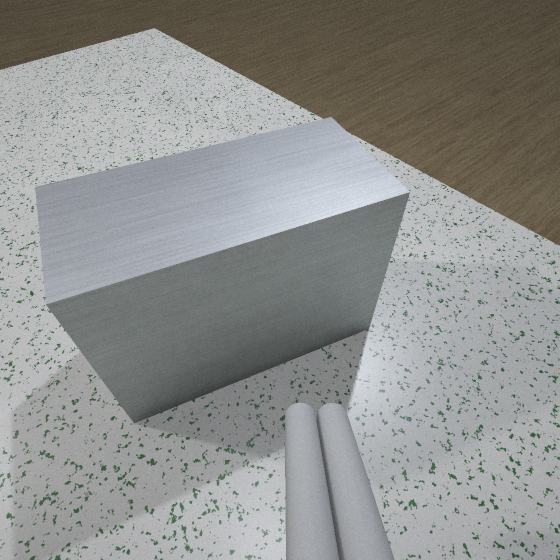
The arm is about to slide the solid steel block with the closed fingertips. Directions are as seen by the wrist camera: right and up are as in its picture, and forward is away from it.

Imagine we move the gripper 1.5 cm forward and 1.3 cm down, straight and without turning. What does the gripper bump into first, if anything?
Nothing

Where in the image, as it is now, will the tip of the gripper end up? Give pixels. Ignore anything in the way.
(311, 443)

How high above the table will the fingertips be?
4.3 cm
